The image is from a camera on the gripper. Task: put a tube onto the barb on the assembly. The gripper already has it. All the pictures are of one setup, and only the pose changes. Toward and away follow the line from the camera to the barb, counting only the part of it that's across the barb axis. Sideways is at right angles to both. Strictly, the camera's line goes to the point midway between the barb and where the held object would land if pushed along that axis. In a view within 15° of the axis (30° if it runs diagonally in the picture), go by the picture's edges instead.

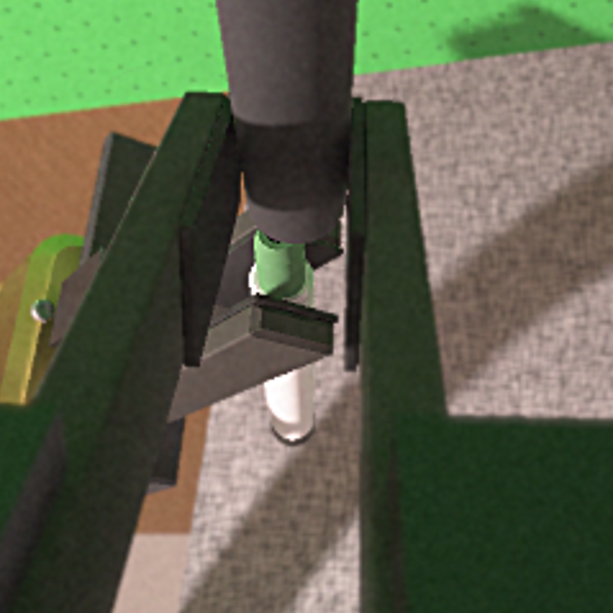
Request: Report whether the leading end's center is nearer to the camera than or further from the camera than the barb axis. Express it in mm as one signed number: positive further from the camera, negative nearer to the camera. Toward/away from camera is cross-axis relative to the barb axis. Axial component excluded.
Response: -0.3
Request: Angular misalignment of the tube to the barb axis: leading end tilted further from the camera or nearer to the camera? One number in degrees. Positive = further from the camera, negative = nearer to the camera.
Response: 3
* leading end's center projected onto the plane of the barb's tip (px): (297, 232)
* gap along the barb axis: 9.2 mm

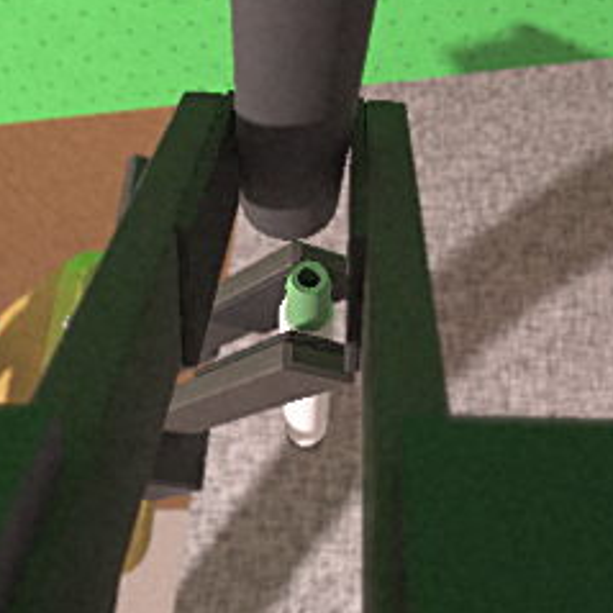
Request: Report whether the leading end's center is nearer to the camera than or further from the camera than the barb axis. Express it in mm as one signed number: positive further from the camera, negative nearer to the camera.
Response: 0.2
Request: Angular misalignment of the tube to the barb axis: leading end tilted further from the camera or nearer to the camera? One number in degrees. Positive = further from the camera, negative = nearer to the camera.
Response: 4
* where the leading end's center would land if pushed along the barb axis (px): (291, 276)
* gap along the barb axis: 26.6 mm

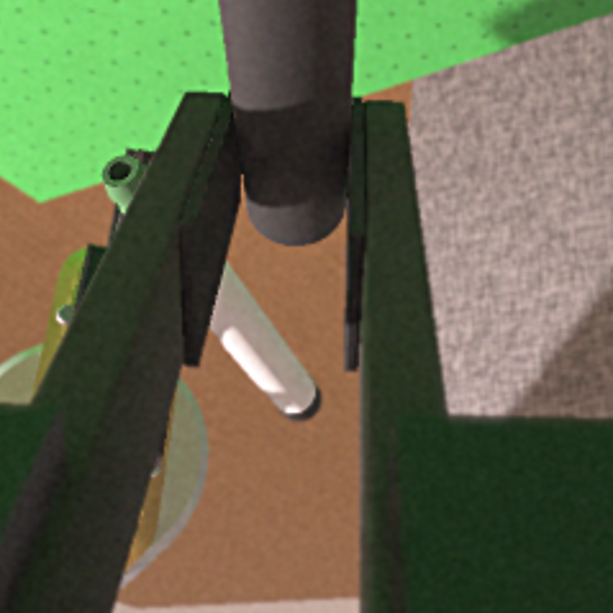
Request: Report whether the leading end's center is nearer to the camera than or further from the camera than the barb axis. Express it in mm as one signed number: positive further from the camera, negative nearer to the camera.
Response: -26.0
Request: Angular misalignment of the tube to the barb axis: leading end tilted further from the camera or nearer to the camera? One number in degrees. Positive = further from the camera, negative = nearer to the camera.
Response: 11
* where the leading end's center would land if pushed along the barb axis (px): (307, 223)
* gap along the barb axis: 5.1 mm

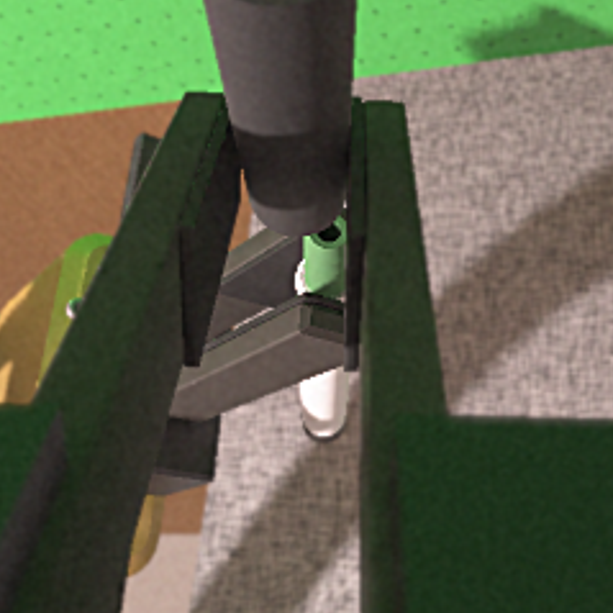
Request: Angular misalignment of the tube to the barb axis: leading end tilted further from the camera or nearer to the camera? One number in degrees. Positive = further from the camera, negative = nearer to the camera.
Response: 9
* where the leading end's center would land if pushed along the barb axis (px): (299, 230)
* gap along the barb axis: 11.1 mm
